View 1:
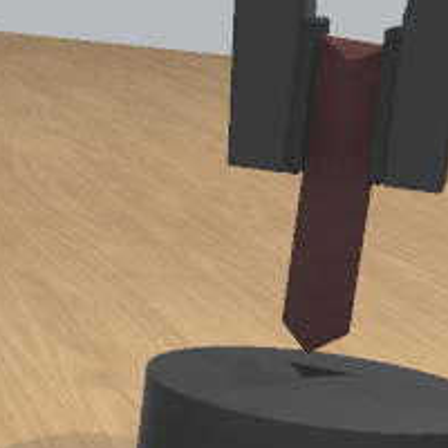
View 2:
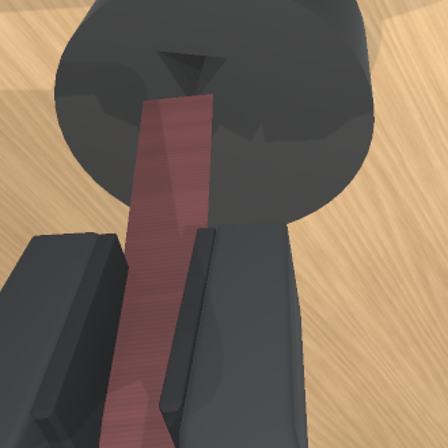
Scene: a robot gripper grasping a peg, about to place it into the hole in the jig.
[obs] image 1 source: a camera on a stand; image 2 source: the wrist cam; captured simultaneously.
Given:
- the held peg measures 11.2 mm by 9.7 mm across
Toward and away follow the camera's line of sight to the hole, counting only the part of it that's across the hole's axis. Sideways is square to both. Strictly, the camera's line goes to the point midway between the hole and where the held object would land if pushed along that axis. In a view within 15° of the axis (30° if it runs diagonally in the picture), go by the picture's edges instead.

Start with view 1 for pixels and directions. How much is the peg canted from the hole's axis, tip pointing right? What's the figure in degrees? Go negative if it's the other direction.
-1
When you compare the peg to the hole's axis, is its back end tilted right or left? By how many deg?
Right, 1 degree
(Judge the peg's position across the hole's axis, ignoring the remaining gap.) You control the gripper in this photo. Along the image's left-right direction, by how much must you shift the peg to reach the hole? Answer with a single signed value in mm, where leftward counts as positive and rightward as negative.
-1.3 mm
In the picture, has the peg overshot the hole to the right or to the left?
It has overshot to the left.
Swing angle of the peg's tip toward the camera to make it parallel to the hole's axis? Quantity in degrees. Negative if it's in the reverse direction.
17
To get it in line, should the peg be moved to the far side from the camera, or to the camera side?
To the far side from the camera, 3.2 mm.
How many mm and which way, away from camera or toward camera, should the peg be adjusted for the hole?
3.2 mm away from the camera.
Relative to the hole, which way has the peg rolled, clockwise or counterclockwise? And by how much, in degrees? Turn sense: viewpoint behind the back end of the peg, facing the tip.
Counterclockwise, 11 degrees
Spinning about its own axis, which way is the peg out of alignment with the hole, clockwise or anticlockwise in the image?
It's out anticlockwise.
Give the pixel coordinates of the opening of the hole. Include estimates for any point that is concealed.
[316, 371]
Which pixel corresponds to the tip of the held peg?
[312, 336]
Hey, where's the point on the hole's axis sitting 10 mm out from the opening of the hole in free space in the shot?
[323, 310]
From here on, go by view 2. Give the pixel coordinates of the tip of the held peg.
[183, 109]
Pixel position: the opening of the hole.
[191, 71]
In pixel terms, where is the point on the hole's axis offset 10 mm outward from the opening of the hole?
[180, 106]
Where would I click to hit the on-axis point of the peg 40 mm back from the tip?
[163, 363]
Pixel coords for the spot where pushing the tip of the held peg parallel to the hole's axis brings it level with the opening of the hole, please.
[189, 88]
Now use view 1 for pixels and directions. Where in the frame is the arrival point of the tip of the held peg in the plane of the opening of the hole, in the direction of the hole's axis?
[308, 374]
